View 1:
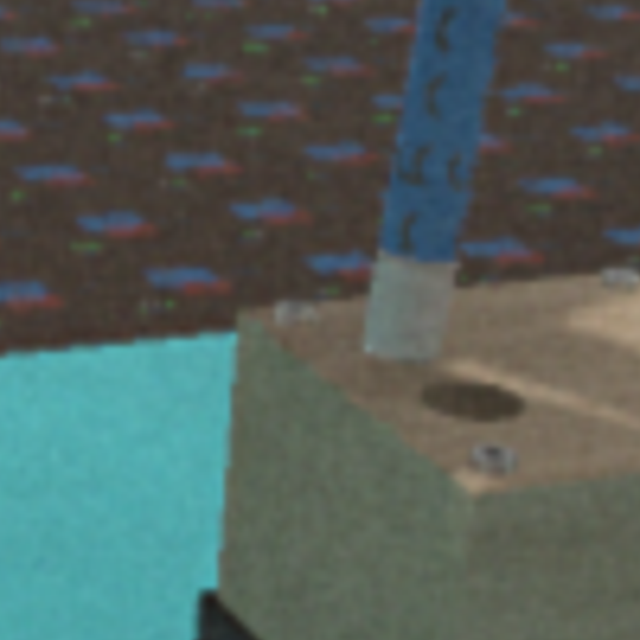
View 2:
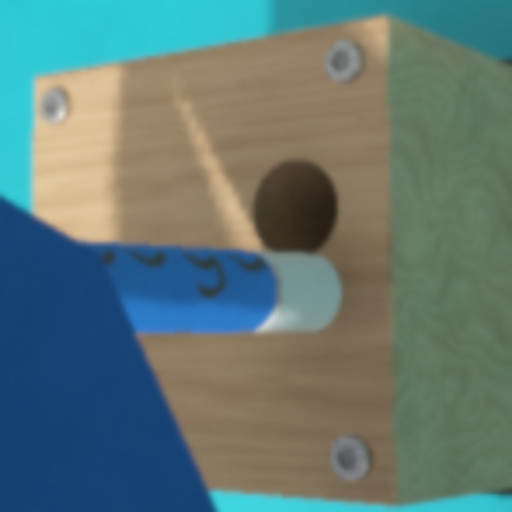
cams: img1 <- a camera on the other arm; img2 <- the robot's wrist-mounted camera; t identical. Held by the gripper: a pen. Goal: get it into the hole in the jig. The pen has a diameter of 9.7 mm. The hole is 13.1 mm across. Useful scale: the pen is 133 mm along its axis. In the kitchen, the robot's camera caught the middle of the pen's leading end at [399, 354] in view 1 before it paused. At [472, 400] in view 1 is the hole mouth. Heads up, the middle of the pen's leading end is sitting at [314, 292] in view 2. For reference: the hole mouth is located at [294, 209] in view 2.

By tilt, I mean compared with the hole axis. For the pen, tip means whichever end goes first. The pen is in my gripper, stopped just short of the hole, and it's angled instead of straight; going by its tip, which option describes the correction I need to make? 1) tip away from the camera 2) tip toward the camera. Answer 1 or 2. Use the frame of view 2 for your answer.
1
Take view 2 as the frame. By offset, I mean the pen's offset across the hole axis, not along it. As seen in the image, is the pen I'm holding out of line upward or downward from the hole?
downward
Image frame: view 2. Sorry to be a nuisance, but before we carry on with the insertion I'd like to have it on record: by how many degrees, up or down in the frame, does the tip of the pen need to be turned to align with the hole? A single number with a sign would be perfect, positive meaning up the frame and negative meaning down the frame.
-2°
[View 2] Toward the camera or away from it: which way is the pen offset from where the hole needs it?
Toward
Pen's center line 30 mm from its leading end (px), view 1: [442, 117]
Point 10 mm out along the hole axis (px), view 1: [481, 322]
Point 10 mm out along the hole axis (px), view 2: [251, 202]
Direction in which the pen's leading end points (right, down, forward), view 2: [0.72, 0.08, 0.69]
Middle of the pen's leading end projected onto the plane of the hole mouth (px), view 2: [323, 293]
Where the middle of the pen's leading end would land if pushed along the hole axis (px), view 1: [398, 371]
